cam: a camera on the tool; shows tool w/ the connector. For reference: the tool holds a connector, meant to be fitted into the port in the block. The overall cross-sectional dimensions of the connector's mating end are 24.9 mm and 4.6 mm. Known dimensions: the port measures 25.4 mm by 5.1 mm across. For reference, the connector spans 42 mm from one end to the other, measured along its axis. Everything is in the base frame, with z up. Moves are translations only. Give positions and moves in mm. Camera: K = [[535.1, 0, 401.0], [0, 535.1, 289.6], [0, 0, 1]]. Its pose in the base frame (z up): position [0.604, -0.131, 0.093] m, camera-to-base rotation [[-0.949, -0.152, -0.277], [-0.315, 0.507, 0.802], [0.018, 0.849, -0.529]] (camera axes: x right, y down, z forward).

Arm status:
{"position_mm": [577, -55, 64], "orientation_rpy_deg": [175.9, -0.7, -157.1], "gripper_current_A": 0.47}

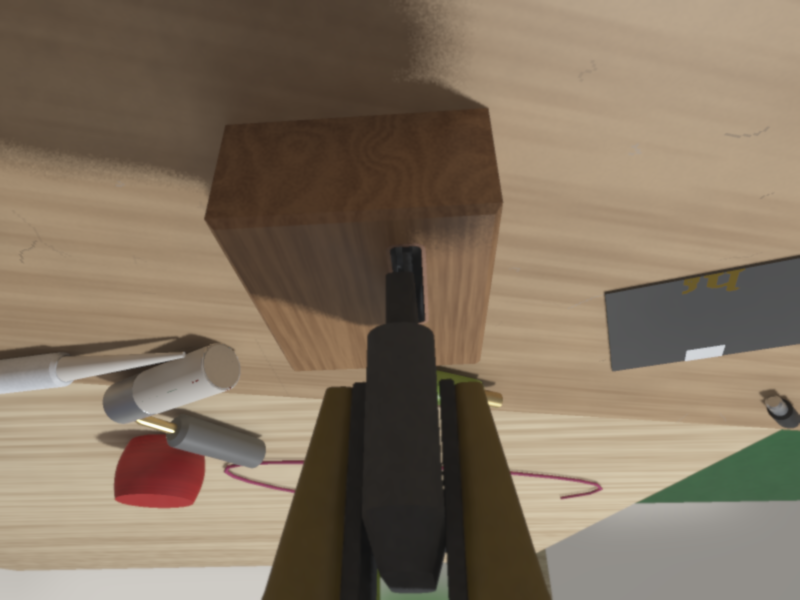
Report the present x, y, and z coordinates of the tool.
[577, -55, 64]

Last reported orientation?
[175.9, -0.7, -157.1]

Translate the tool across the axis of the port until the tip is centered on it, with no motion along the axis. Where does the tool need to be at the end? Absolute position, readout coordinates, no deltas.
[577, -58, 64]

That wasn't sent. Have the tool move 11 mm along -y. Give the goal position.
[577, -66, 64]
